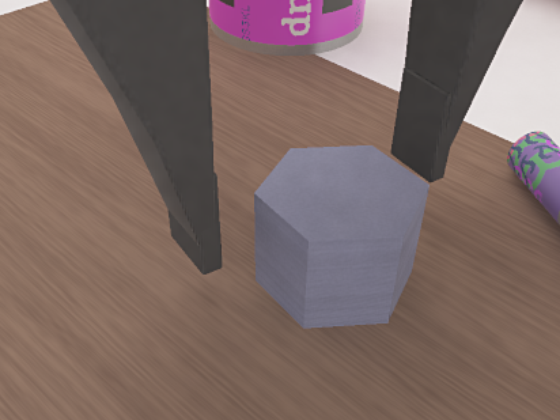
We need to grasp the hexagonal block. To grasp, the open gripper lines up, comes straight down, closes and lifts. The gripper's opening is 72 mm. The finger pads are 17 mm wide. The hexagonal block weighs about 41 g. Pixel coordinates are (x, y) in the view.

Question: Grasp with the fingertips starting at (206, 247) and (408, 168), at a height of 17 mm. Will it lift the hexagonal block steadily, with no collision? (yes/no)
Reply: yes
